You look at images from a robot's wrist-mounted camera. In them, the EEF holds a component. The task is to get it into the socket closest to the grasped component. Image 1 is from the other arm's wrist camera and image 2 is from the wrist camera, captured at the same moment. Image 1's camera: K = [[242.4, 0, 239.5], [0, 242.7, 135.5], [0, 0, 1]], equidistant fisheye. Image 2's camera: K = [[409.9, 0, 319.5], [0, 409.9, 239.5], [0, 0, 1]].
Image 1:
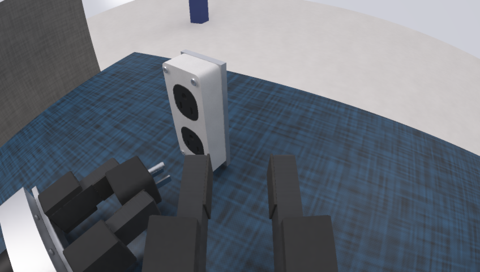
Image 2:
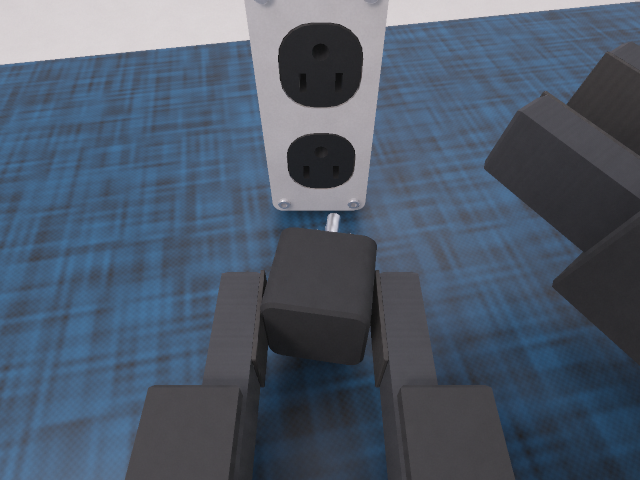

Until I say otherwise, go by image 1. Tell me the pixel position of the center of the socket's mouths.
(192, 142)
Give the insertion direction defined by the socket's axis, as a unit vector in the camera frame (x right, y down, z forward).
[0.63, -0.53, 0.57]
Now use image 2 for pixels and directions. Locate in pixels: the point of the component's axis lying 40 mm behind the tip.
(316, 323)
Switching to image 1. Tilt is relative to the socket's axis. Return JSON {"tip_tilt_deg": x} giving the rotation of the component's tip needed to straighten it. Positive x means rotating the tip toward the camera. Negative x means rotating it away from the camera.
{"tip_tilt_deg": -5}
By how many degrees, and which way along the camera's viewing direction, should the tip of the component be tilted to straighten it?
5° away from the camera
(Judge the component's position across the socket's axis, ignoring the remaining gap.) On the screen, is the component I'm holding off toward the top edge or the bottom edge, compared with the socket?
bottom
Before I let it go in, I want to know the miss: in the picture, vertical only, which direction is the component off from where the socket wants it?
Down
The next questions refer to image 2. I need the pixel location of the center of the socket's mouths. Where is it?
(321, 163)
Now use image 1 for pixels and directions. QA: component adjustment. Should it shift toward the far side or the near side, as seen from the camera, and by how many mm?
Far side, 3 mm
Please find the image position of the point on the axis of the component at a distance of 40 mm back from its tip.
(123, 193)
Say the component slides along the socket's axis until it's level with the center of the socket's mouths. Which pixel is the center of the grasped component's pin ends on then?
(196, 145)
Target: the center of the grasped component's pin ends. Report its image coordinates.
(165, 168)
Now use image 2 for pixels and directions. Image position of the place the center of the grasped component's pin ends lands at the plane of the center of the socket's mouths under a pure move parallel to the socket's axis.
(332, 164)
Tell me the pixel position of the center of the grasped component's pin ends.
(333, 227)
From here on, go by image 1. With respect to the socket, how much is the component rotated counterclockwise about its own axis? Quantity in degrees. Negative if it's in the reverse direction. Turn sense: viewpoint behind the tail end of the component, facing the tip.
0
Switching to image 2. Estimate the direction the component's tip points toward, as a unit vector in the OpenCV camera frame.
[0.15, -0.76, 0.63]
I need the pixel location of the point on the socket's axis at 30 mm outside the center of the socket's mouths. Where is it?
(321, 216)
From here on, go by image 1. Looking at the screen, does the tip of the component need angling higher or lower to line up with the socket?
Higher
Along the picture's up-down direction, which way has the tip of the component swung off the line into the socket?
Downward
